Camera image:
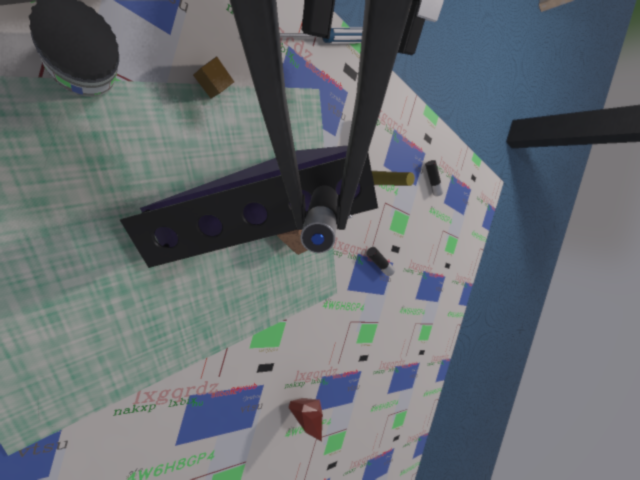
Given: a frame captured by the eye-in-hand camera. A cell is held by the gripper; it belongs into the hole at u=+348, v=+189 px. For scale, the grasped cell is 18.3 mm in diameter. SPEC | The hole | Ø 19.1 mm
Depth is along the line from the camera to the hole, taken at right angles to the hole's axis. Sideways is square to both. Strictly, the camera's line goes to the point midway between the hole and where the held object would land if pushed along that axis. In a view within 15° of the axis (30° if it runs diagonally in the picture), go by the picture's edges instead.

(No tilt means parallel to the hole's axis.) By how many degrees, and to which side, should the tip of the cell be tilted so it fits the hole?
7° to the left
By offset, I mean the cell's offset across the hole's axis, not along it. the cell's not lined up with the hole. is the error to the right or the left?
to the left
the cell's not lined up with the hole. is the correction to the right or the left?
to the right
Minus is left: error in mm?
-18.7 mm
